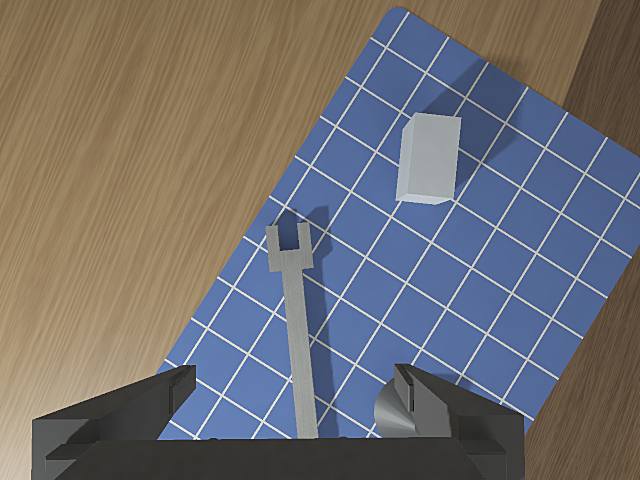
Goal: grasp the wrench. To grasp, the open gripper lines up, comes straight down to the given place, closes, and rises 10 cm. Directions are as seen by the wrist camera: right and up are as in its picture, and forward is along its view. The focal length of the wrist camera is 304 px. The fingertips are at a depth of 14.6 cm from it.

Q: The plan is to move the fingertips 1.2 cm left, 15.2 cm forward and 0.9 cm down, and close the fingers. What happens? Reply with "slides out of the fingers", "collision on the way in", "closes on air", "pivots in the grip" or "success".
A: success

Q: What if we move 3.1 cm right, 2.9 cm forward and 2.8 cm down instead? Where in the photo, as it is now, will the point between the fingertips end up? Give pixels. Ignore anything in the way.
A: (354, 402)

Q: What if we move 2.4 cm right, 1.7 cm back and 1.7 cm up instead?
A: (348, 354)

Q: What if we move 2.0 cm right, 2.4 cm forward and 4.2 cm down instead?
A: (334, 431)

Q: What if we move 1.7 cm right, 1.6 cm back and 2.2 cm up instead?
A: (331, 340)
